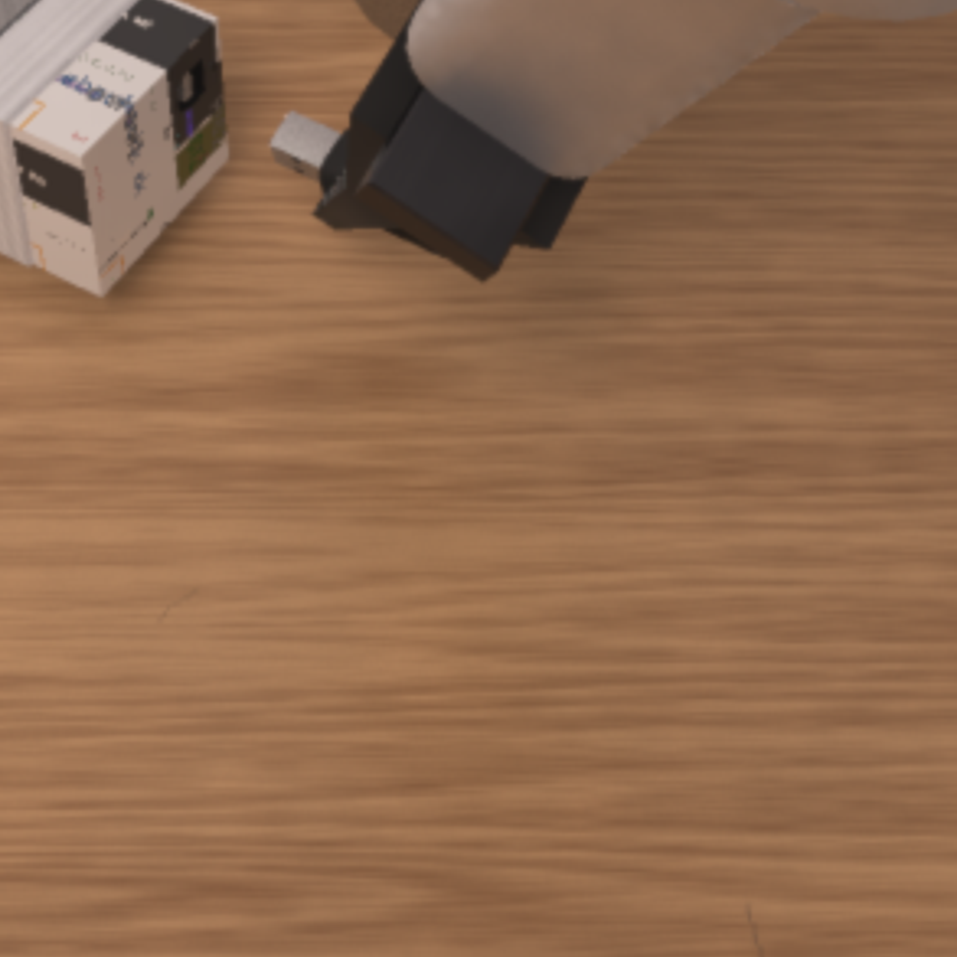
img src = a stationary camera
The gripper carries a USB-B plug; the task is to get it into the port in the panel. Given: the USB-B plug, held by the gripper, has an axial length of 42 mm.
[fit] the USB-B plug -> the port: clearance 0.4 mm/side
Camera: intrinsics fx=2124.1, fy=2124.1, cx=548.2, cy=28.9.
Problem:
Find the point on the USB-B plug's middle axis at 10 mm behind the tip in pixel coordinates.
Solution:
(329, 159)
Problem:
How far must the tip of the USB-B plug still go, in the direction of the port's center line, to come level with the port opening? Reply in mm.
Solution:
19.9 mm
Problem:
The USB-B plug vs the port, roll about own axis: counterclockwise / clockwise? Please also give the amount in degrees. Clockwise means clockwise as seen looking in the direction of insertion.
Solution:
Hard to tell from this view: somewhere between 6° counterclockwise and 40° counterclockwise. A closer look or another angle would help.
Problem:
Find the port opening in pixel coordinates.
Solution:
(191, 87)
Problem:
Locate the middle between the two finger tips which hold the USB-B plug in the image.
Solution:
(346, 180)
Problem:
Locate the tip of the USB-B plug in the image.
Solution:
(282, 137)
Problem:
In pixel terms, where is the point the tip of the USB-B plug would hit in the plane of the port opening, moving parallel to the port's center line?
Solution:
(190, 97)
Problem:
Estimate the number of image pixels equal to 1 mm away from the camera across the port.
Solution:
2.5
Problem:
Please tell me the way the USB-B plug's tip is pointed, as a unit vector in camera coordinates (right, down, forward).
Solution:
[-0.87, -0.37, 0.33]
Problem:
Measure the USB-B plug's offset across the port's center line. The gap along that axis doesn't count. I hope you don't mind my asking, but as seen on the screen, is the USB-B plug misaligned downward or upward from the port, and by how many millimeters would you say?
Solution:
Downward, 1.6 mm
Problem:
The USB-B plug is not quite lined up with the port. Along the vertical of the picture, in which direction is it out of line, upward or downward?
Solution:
Downward
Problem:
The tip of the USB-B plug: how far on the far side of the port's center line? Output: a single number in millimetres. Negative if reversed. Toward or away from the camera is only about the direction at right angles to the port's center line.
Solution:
1.5
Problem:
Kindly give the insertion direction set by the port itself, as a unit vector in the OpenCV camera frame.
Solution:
[-0.88, -0.35, 0.31]
